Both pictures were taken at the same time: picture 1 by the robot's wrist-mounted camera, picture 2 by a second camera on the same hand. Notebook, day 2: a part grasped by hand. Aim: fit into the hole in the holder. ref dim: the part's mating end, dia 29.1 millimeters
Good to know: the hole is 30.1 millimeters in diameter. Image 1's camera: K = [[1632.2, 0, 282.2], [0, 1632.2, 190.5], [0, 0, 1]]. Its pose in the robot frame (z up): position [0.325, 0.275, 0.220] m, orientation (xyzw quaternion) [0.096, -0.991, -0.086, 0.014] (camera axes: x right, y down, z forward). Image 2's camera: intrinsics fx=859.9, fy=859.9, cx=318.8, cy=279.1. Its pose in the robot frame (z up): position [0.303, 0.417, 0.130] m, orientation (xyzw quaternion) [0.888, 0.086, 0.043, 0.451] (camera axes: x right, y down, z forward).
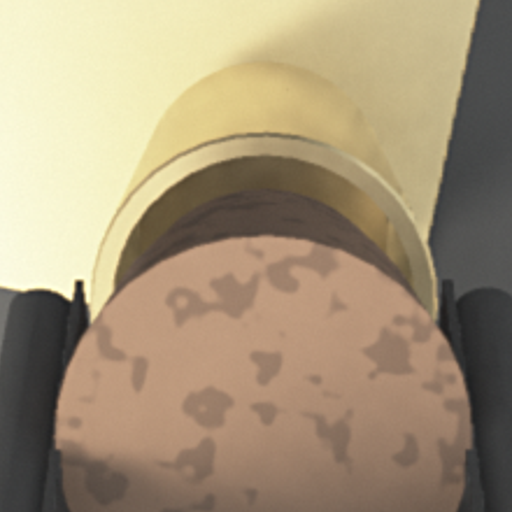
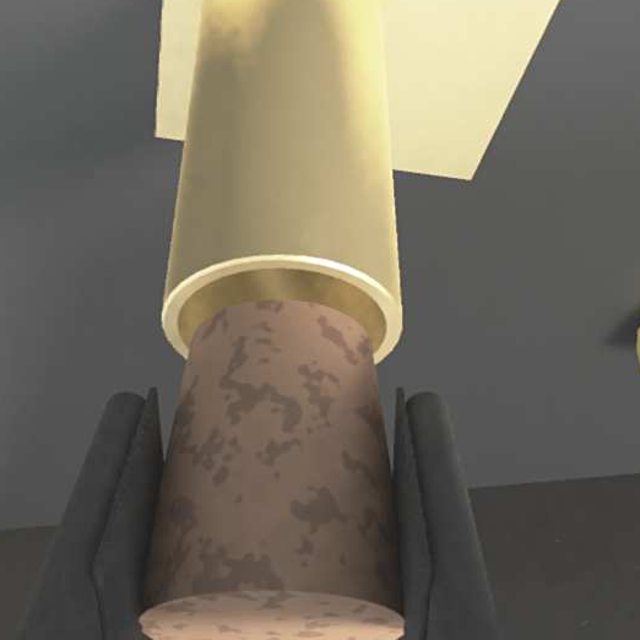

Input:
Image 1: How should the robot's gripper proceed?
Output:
It's lined up and straight, so guide it straight in.

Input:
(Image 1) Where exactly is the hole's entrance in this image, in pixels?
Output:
(263,305)

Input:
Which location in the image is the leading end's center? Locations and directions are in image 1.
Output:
(263,318)

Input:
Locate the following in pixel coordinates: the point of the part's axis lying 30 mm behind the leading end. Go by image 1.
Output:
(263,410)

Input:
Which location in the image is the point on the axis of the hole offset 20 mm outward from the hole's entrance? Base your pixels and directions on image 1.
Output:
(263,361)

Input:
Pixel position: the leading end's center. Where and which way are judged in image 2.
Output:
(281,350)

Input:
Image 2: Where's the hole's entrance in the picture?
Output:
(282,330)

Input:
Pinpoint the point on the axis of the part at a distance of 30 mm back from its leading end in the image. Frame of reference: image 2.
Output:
(275,564)

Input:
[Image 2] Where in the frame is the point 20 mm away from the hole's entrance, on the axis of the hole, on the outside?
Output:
(278,460)

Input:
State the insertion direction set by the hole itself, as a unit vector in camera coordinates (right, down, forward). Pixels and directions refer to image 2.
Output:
[0.00, -0.81, 0.59]

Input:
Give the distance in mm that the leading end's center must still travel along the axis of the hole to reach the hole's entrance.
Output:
4 mm

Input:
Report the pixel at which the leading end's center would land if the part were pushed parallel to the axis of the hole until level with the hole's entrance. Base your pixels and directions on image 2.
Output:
(282,329)

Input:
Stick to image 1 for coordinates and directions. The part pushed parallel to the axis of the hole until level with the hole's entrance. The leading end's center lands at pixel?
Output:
(263,309)
